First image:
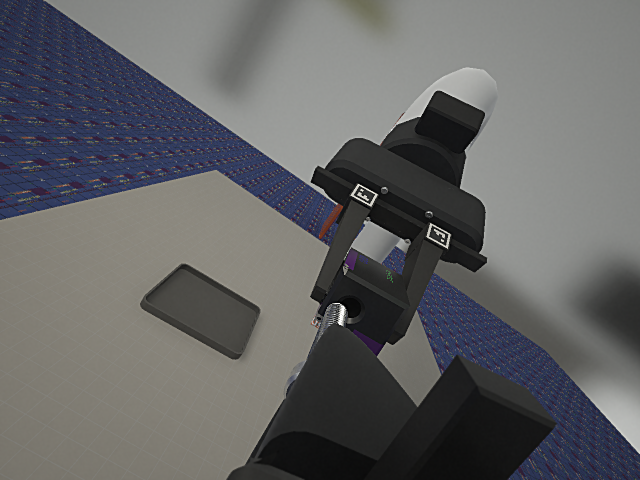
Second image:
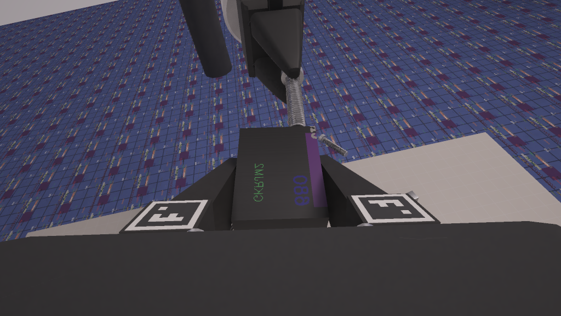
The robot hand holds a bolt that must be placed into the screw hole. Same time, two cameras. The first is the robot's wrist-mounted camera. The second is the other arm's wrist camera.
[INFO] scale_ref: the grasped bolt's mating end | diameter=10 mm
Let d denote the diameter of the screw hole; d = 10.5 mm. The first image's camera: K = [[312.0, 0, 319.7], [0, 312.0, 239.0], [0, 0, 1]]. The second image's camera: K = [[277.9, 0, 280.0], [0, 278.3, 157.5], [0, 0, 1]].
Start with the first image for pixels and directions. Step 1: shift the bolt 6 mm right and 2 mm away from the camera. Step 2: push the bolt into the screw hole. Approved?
Yes. It's already straight, so go ahead.
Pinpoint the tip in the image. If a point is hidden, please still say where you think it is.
(336, 312)
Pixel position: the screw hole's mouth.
(350, 309)
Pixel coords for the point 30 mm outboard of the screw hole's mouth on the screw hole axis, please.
(343, 340)
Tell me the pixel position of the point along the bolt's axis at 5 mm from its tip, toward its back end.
(335, 317)
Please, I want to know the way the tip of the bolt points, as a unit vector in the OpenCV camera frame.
[0.18, -0.18, 0.97]
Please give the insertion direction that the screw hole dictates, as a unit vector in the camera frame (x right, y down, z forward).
[0.18, -0.18, 0.97]
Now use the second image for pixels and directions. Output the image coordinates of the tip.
(297, 130)
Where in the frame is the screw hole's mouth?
(288, 146)
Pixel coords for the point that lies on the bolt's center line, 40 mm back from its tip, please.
(293, 87)
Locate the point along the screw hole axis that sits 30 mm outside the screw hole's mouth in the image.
(285, 109)
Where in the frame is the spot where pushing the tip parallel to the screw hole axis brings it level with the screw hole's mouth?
(298, 145)
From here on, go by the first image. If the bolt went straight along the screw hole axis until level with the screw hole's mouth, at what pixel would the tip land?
(339, 303)
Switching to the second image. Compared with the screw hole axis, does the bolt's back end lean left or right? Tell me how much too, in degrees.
0°
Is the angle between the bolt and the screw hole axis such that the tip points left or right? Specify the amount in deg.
0°
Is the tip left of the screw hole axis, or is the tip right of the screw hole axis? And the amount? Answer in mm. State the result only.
Right, 6 mm
